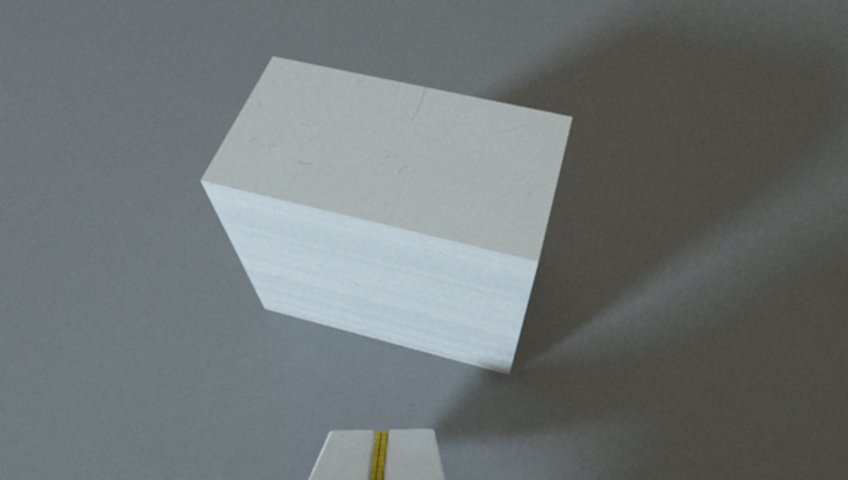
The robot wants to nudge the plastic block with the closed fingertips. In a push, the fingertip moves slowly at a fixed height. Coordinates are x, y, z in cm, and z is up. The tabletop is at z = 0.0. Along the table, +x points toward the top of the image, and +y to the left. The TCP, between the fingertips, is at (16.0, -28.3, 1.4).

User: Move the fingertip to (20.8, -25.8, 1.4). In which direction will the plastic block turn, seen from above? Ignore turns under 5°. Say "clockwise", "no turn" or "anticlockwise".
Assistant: clockwise

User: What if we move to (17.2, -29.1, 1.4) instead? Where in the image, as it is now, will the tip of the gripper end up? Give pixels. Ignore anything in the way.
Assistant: (421, 395)
